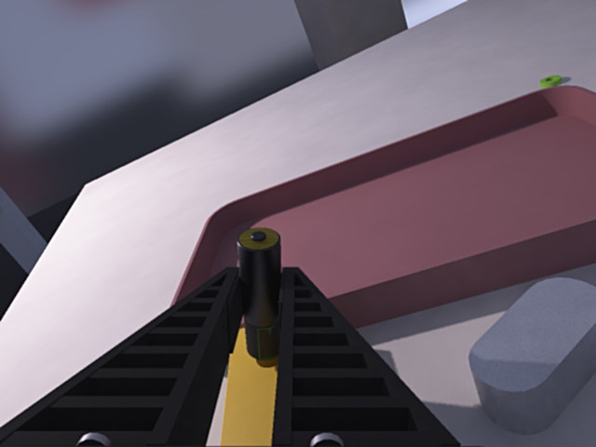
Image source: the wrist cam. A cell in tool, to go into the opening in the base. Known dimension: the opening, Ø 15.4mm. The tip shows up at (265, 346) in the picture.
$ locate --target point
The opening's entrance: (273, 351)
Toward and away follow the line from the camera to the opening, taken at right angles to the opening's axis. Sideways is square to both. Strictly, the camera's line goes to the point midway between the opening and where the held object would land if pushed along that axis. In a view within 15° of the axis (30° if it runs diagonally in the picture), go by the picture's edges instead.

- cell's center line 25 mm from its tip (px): (262, 296)
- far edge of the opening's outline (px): (267, 341)
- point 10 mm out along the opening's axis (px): (263, 334)
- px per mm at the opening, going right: 2.6
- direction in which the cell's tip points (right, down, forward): [0.00, 0.86, 0.52]
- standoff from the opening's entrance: 4.6 mm
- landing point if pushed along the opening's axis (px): (269, 354)

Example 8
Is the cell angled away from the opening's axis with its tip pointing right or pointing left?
left

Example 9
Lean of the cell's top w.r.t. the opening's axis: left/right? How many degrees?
19 deg right

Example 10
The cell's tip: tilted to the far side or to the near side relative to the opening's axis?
far side

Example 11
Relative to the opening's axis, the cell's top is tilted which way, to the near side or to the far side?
near side
